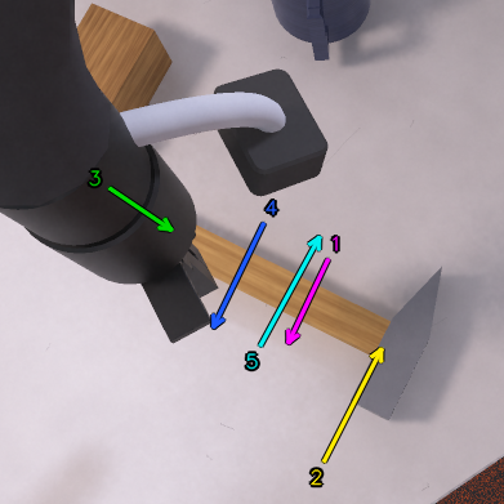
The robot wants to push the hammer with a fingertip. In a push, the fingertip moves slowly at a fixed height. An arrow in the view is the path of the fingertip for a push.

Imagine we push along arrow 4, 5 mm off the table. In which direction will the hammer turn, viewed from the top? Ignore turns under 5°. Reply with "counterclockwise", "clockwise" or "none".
counterclockwise
